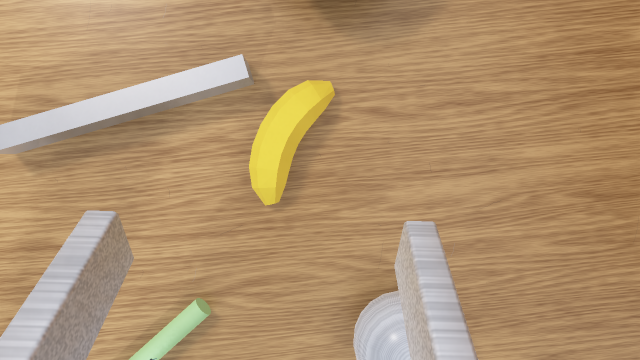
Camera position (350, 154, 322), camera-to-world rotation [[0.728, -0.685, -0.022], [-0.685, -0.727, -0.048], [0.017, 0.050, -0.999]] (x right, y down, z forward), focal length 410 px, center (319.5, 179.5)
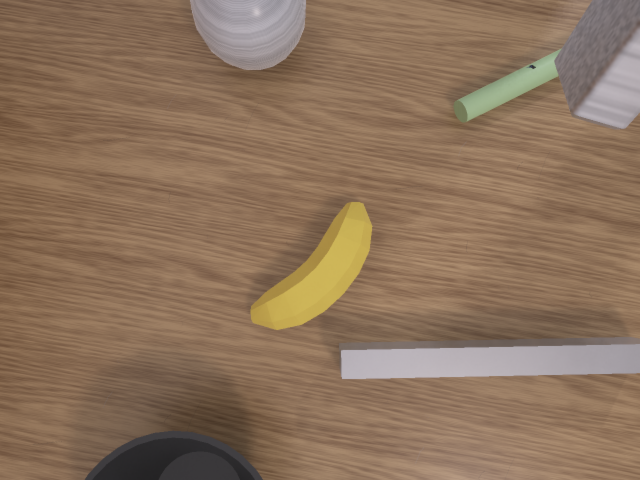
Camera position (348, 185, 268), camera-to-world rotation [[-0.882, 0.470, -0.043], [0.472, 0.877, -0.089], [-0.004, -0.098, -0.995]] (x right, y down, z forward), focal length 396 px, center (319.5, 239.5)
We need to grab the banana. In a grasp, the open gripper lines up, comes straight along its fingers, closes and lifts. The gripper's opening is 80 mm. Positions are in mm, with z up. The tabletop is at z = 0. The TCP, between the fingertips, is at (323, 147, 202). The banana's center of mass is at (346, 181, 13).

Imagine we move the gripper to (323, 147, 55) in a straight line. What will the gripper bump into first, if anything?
Nothing
